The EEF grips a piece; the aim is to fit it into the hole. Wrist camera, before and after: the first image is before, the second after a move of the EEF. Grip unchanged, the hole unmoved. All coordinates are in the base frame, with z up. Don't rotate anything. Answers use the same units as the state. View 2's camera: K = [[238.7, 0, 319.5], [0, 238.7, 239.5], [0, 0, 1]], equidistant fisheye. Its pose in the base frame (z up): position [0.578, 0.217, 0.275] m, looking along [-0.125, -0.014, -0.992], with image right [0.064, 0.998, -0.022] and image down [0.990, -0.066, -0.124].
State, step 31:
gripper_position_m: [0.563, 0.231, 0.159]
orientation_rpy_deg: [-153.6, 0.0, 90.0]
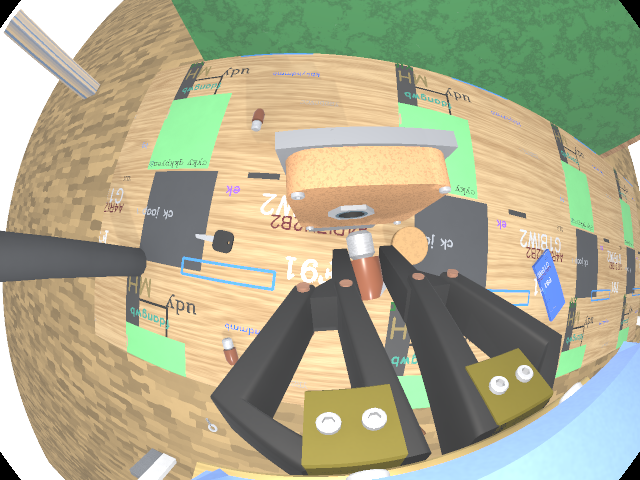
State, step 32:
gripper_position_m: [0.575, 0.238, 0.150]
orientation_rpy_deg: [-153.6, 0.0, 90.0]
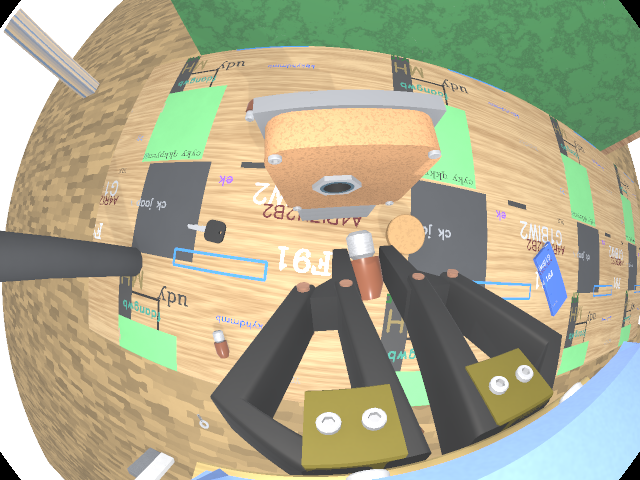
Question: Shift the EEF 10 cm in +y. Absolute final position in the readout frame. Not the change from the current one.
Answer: [0.575, 0.338, 0.150]
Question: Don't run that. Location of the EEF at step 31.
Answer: [0.563, 0.231, 0.159]
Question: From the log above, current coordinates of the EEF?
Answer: [0.575, 0.238, 0.150]
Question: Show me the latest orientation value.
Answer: [-153.6, 0.0, 90.0]
